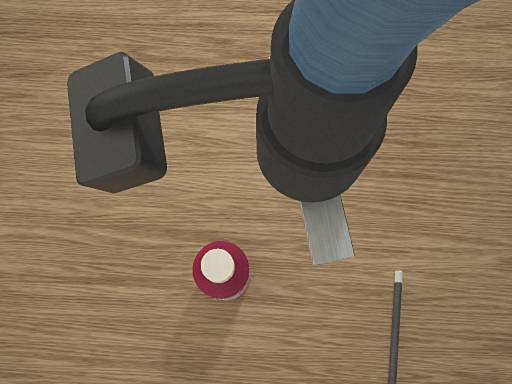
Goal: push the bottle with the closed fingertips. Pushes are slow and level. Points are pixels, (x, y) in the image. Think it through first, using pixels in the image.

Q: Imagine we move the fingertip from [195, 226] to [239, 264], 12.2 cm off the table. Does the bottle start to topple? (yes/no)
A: Center of mass: [223, 272]
The push is 12.2 cm up, and the edge of the base is 2.6 cm past the center of mass.
Tipping takes table friction over about 0.2, and most tables have more.
Answer: yes
